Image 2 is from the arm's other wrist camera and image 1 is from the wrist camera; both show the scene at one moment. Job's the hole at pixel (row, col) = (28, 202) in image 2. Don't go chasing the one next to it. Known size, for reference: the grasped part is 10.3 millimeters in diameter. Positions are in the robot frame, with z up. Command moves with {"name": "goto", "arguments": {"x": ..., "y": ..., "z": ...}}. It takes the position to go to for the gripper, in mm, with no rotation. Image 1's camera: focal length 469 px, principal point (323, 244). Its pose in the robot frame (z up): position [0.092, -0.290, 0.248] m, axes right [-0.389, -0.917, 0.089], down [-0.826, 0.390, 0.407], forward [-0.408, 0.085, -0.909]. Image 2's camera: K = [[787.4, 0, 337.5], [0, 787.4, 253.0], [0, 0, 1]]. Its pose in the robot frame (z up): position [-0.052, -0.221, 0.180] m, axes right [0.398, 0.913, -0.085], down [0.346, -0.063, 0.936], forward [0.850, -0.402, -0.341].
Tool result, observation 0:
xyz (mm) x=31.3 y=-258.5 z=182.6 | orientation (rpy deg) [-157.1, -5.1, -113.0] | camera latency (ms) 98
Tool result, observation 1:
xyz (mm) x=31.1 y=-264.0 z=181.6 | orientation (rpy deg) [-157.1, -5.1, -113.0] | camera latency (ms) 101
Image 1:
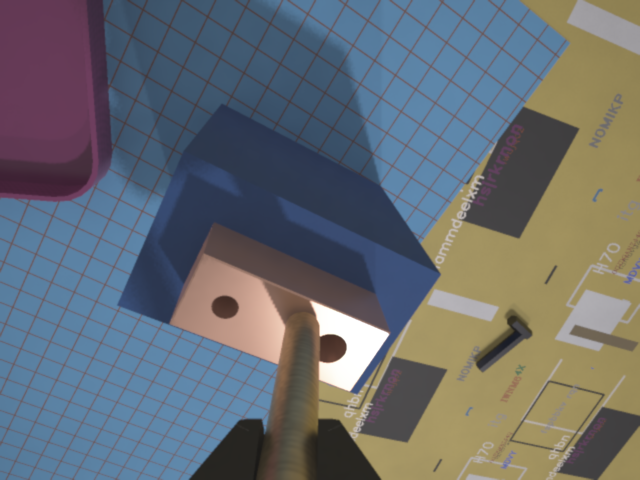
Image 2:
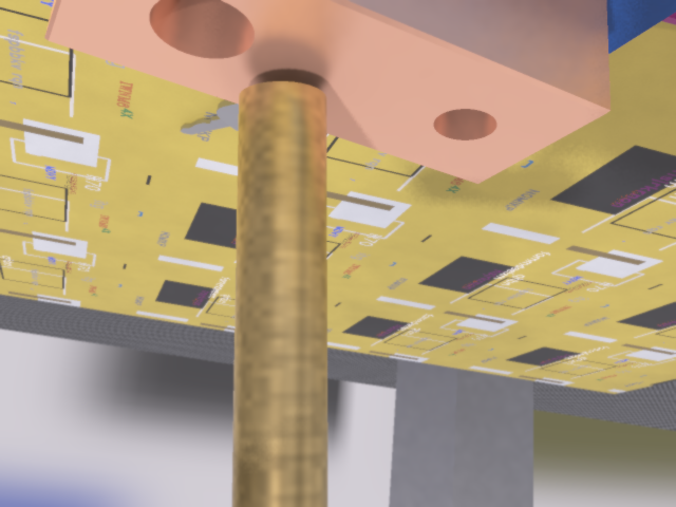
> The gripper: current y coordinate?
-264.0 mm
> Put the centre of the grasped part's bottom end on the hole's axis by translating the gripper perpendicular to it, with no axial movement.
{"name": "goto", "arguments": {"x": 19.1, "y": -267.8, "z": 181.6}}
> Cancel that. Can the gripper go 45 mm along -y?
{"name": "goto", "arguments": {"x": 31.1, "y": -309.0, "z": 181.6}}
